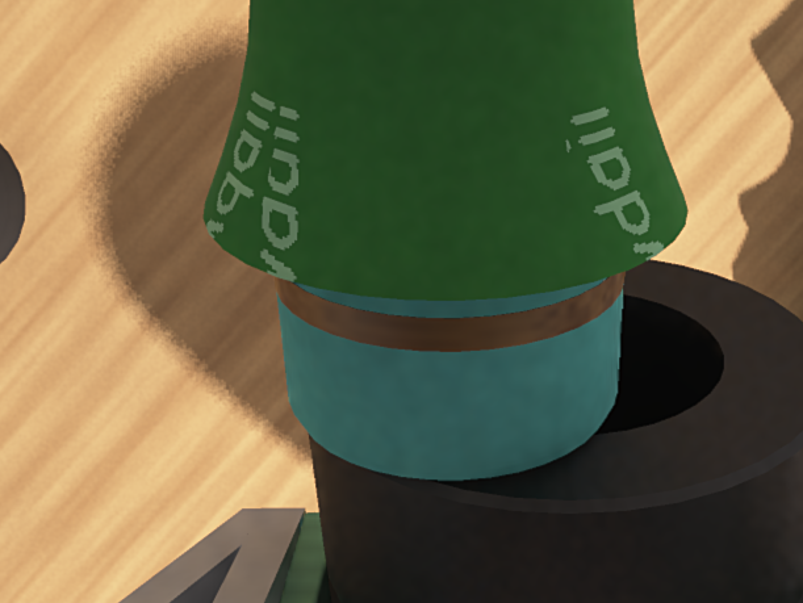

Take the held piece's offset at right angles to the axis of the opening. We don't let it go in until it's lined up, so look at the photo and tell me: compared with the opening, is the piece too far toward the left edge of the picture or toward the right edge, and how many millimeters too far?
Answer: Toward the left edge, 5.7 mm
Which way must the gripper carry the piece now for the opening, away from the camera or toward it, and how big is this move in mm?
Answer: Away from the camera, 4.5 mm.
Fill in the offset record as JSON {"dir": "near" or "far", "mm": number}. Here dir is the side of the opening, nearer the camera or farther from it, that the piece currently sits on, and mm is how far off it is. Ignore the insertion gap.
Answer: {"dir": "near", "mm": 4.5}
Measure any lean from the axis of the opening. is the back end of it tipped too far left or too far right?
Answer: right
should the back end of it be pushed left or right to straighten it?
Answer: left
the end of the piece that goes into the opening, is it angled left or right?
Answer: left
